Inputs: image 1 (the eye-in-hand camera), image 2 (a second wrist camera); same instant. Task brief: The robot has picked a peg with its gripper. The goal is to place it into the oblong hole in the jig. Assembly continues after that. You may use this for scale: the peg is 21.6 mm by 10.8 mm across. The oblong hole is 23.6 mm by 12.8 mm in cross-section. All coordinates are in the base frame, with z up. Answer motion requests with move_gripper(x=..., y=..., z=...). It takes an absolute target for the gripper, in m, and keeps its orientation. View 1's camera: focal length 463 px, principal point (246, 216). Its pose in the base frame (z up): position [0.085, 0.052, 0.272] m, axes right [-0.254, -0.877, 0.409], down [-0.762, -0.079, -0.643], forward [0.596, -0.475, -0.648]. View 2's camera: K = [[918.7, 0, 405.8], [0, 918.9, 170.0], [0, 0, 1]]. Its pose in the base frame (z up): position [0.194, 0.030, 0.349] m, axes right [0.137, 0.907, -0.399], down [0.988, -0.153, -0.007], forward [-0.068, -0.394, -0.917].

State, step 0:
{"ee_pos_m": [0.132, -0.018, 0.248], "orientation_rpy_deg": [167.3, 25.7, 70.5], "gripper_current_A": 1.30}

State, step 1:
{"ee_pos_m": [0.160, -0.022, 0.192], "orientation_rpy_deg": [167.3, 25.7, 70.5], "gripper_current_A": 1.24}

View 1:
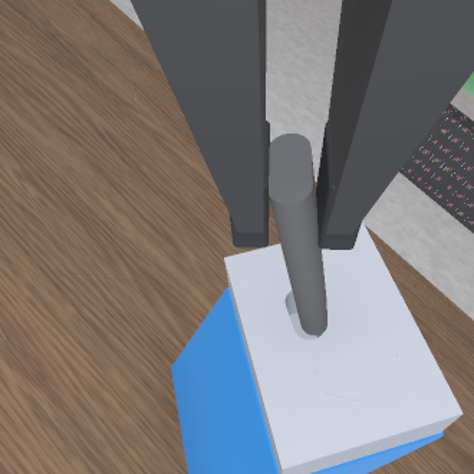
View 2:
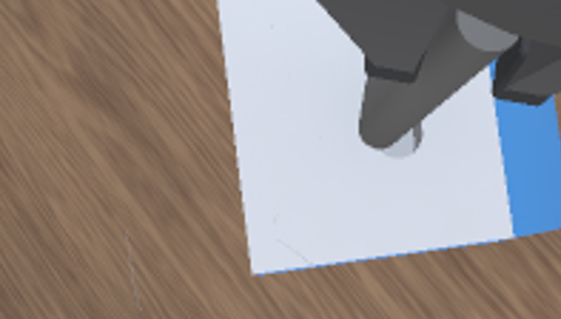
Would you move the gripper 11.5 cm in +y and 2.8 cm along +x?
move_gripper(x=0.188, y=0.093, z=0.192)
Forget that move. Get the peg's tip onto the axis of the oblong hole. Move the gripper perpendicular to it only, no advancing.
move_gripper(x=0.161, y=-0.019, z=0.190)
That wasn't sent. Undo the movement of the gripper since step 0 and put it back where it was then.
move_gripper(x=0.132, y=-0.018, z=0.248)
